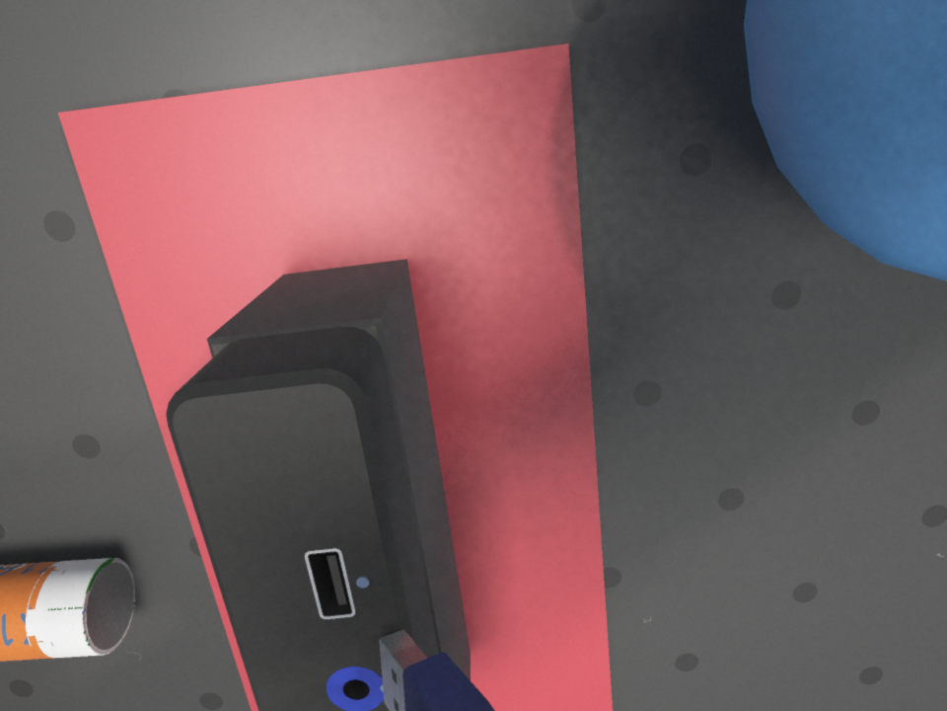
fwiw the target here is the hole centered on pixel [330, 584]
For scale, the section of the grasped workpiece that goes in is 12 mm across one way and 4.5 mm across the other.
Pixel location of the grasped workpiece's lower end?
(393, 665)
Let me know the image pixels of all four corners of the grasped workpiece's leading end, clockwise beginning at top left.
(378, 637), (403, 628), (408, 692), (383, 703)
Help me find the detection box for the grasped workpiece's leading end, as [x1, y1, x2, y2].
[378, 628, 408, 703]
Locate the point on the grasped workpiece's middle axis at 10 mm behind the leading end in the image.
(420, 702)
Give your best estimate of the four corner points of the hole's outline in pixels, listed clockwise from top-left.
(307, 554), (338, 550), (353, 613), (323, 617)
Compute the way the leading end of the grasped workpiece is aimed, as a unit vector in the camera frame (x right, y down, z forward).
[-0.51, -0.14, 0.85]
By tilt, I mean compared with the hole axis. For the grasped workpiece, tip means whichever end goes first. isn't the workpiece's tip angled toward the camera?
no
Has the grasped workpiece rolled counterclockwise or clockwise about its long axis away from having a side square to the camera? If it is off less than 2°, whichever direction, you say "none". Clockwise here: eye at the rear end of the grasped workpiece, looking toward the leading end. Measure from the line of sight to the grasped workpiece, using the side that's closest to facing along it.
clockwise
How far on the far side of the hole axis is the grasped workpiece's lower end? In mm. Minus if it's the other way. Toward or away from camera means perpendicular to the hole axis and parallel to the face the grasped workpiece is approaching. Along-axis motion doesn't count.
12.2
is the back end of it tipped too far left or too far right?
right
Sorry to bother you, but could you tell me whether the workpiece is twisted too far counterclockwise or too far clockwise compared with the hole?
Clockwise
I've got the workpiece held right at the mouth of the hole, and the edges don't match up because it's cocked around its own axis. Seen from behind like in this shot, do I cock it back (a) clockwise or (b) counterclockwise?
b
